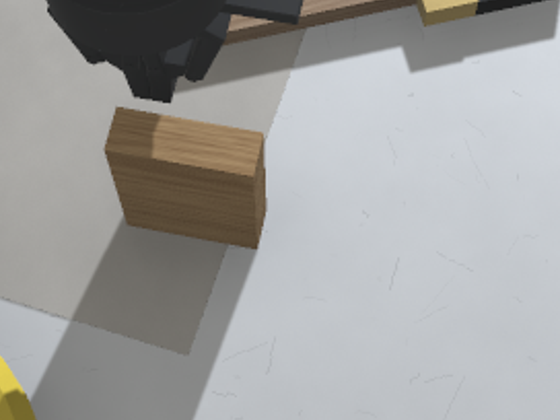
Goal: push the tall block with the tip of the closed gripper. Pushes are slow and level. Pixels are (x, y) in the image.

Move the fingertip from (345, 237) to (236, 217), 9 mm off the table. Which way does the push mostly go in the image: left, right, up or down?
left

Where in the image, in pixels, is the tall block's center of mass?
(190, 182)

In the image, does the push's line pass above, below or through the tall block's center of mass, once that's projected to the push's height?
Through it

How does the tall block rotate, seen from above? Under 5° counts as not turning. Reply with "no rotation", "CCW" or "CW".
no rotation
